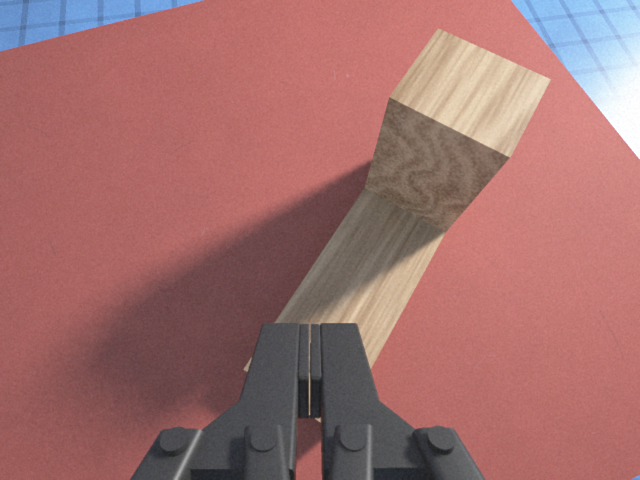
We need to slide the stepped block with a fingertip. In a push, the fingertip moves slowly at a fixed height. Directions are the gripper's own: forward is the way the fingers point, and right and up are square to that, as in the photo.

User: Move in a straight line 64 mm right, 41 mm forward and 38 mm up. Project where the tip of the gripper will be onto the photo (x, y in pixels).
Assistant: (514, 162)

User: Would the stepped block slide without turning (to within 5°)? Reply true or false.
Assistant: false
